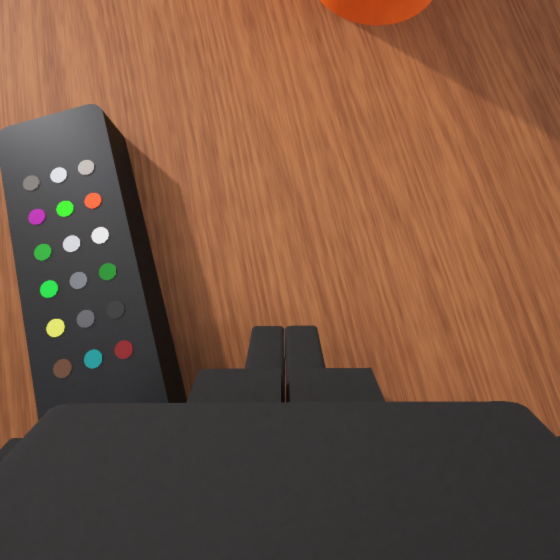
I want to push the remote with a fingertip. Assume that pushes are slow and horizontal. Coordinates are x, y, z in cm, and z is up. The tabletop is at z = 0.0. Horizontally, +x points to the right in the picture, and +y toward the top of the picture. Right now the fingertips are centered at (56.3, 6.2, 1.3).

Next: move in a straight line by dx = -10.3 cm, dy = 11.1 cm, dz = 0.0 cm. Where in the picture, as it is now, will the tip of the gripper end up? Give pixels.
(67, 109)

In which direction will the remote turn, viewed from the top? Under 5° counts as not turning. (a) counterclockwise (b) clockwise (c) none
a
